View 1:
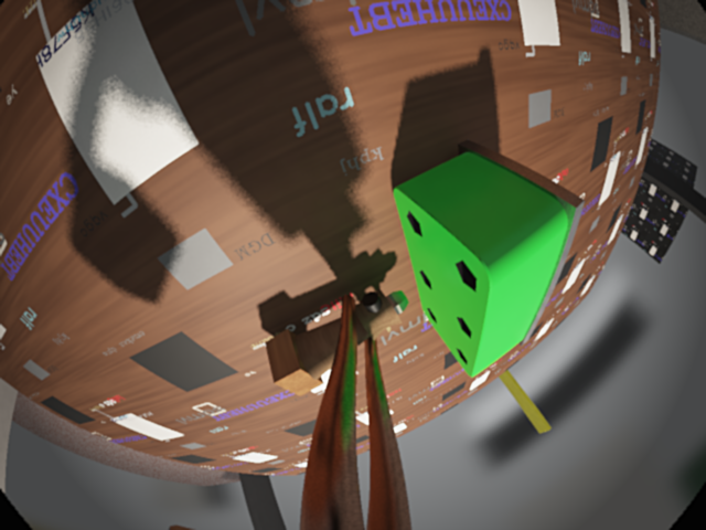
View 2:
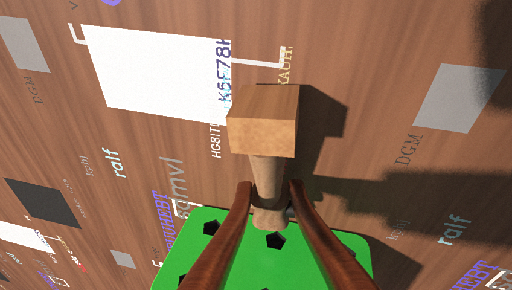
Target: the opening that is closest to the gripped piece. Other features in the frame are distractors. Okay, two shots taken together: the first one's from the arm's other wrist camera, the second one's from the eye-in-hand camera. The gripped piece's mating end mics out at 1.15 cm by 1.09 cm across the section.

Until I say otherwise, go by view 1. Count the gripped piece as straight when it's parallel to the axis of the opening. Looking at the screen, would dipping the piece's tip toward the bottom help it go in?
Yes

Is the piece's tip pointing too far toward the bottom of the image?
No

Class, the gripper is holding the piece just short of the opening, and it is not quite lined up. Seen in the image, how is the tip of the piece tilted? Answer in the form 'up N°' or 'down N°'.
up 3.6°

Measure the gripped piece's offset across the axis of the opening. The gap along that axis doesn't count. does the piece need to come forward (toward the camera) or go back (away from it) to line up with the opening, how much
forward, 2.0 mm

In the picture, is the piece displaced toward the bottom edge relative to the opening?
Yes

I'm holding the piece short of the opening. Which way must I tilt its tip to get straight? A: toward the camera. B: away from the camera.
B

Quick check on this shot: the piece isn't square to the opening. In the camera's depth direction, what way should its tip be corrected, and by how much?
Away from the camera, 1.7°

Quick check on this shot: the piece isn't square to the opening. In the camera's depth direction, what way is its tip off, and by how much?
Toward the camera, 1.7°
